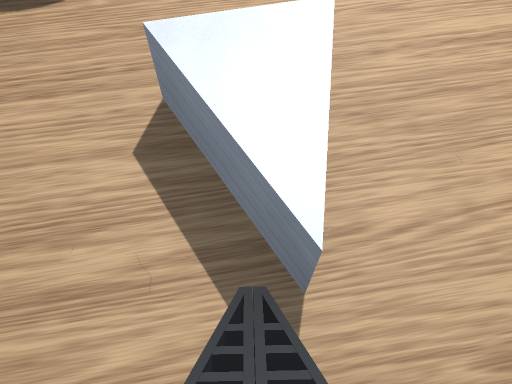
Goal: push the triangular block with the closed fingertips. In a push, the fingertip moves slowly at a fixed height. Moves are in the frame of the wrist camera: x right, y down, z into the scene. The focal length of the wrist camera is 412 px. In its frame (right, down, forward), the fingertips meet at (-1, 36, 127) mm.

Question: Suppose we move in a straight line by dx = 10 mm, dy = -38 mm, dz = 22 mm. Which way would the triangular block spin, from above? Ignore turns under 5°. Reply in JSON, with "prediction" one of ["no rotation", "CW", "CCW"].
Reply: {"prediction": "CCW"}
